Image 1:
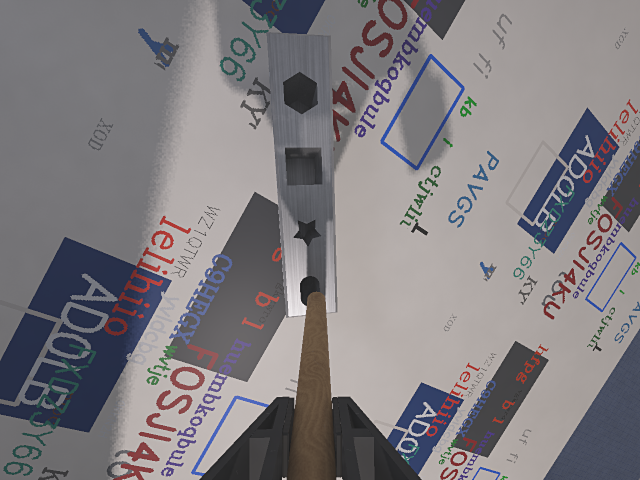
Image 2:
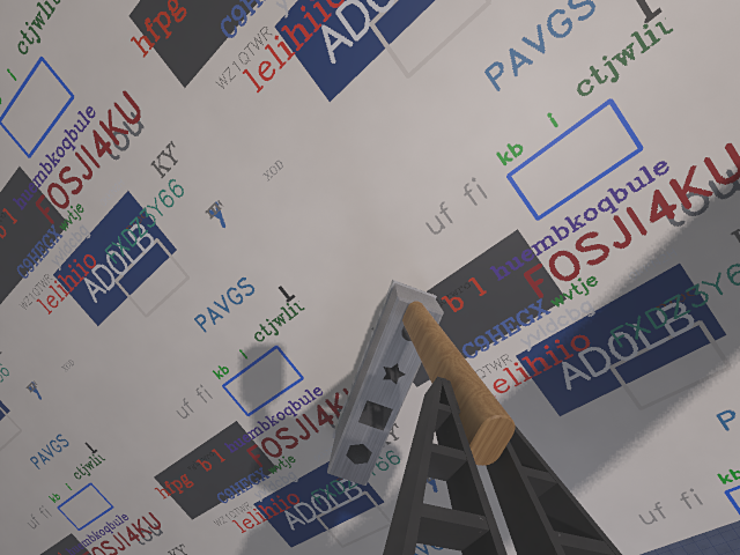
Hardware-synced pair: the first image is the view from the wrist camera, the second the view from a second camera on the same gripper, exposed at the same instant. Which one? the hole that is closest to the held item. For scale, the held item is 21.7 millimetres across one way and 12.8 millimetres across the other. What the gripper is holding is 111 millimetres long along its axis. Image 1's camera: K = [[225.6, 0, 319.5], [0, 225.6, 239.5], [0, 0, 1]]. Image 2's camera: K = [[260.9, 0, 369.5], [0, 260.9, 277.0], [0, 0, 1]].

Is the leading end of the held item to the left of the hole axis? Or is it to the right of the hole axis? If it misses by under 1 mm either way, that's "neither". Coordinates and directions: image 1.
right

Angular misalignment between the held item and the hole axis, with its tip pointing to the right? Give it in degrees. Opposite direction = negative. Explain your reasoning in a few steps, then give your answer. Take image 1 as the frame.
Tip at (316, 305)
50 mm back along its center line: (315, 354)
If it were straight, that would be at (329, 352)
The difference has a component of 13.9 px to the left
At about 2.06 px/mm, that's 13.9 / 2.06 = 6.7 mm
Its back end leans asin(6.7 / 50) = 8° that way, so its tip points to the right
Answer: 8

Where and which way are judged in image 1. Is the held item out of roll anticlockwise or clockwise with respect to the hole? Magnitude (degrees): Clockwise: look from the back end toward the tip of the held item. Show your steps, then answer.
Across its tip, its midline runs from (308, 305) to (324, 305)
Matched to the hole, that would run from (308, 306) to (324, 305)
So it's rolled about 2° clockwise
Answer: clockwise, 2°

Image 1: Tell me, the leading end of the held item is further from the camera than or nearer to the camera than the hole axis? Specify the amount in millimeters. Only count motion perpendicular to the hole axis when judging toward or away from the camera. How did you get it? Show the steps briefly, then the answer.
Image 1: tip at (316, 305), hole at (310, 291)
Image 2: tip at (413, 314), hole at (412, 327)
Let g be the gap along the axis, d the offset away from image 1's camera, and s the offset to the right in image 1
s ≈ 1.9 mm
In image 1 it looks 10.6 mm out along the axis: 0.4 g + 0.92 d - 0.01 s = 10.6
In image 2 it looks -9.6 mm out along the axis: 0.41 g - 0.83 d - 0.38 s = -9.6
Solving: g = 0.9 mm, d = 11.1 mm
Answer: further, 11.1 mm

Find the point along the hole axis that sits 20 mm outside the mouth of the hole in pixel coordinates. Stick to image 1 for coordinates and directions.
(313, 304)

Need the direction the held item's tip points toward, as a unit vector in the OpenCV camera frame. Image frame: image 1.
[0.00, -0.19, 0.98]

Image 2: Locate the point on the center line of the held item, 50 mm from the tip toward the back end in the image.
(434, 349)

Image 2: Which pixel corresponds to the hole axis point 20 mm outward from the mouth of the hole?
(415, 339)

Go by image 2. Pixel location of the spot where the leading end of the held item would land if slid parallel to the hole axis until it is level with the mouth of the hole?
(413, 313)

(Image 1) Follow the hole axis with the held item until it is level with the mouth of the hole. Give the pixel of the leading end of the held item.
(316, 305)

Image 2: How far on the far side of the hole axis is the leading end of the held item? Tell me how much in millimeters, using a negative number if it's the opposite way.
-10.9

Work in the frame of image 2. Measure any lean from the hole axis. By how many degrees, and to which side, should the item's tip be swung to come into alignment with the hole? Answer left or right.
7 degrees, right
